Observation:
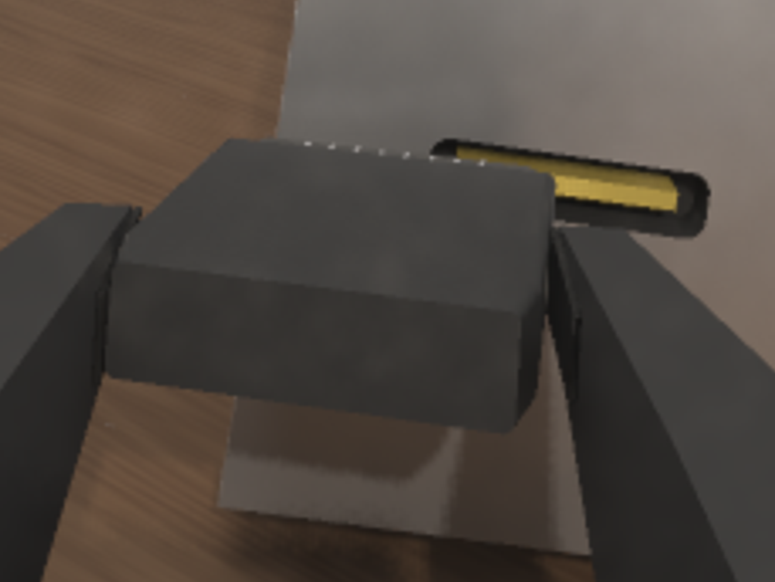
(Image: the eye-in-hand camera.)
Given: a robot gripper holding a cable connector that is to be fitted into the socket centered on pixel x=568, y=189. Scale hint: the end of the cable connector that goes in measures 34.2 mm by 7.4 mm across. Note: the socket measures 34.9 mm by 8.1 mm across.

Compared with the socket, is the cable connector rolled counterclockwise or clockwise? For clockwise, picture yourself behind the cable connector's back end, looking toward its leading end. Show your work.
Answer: Across its leading end, its midline runs from (251, 167) to (540, 200)
Matched to the socket, that would run from (253, 153) to (539, 214)
So it's rolled about 5° counterclockwise
=> counterclockwise
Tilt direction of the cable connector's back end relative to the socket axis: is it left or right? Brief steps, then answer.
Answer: Leading end at (393, 183)
30 mm back along its center line: (339, 286)
If it were straight, that would be at (397, 312)
The difference has a component of 52.4 px left
At about 10.86 px/mm, that's 52.4 / 10.86 = 4.8 mm
Its back end leans asin(4.8 / 30) = 9° that way, so its leading end points right
=> left
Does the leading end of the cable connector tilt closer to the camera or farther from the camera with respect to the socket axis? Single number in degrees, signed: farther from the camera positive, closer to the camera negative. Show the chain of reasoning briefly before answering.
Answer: Leading end at (393, 183)
30 mm back along its center line: (339, 286)
If it were straight, that would be at (397, 312)
The difference has a component of 35.7 px closer to the camera
At about 10.87 px/mm, that's 35.7 / 10.87 = 3.3 mm
Its back end leans asin(3.3 / 30) = 6° that way, so its leading end points farther from the camera
=> 6
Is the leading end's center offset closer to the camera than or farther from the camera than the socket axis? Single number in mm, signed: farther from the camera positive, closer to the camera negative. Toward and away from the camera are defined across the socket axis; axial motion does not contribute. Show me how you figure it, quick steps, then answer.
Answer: Leading end at (393, 183), socket at (568, 189)
Gap along the axis ≈ 6.2 mm
Pushed straight in, it lands at (393, 163)
Its miss has a component of 64.5 px closer to the camera
Scale that way ≈ 8.26 px/mm
Offset = 64.5 / 8.26 = 7.8 mm
=> -7.8
